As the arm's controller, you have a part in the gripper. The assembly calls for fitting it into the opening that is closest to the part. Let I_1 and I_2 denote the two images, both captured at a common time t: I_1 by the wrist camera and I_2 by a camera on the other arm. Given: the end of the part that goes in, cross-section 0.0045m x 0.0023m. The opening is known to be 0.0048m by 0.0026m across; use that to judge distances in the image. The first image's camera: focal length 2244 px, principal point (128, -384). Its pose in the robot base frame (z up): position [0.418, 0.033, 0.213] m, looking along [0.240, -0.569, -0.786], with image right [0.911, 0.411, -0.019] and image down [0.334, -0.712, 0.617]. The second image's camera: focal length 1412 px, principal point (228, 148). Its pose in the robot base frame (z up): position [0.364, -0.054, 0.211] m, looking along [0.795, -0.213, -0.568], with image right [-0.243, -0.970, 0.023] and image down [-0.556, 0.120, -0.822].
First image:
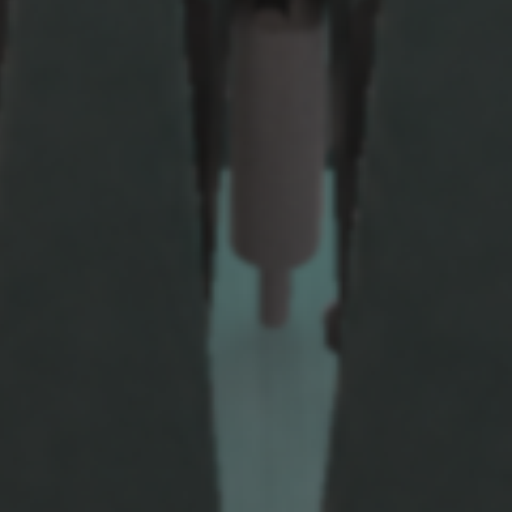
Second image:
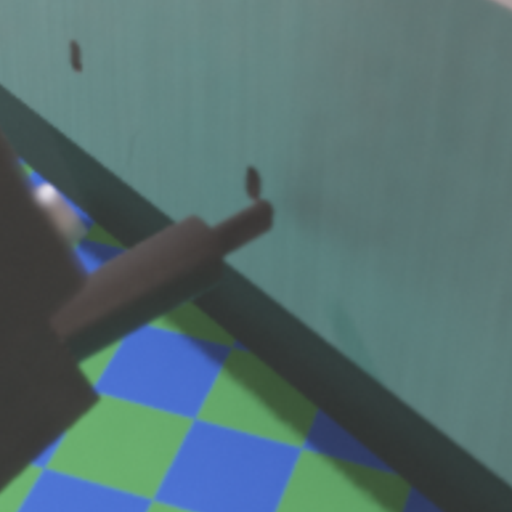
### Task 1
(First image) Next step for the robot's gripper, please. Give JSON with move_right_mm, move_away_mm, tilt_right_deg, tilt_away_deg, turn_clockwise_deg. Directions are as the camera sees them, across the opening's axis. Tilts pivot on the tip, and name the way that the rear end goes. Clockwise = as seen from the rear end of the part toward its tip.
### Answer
{"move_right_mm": 4.9, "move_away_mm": 0.1, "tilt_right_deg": 1, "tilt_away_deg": -4, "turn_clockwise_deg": -8}

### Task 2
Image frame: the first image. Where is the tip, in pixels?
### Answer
(274, 305)

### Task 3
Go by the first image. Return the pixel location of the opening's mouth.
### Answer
(341, 326)

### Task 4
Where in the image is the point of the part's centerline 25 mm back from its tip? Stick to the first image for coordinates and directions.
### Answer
(279, 57)

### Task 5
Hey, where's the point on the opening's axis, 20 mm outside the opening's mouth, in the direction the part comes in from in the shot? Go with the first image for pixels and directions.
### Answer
(352, 151)

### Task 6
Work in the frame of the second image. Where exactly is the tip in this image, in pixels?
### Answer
(267, 214)

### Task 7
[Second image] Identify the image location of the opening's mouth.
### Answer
(253, 184)

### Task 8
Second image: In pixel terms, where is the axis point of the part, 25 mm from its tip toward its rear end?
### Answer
(82, 319)

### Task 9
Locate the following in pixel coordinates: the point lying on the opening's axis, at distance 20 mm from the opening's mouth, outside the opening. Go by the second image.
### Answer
(109, 252)

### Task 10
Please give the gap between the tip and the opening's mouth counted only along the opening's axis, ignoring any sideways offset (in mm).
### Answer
2 mm

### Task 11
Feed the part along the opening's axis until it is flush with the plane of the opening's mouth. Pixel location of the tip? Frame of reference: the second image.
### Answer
(281, 207)

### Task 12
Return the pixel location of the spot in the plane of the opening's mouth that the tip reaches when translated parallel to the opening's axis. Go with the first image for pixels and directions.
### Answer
(274, 322)

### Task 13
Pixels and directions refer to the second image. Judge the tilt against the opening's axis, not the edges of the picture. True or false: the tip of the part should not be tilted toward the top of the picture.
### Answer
True

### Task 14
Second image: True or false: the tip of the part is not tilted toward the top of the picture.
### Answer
False
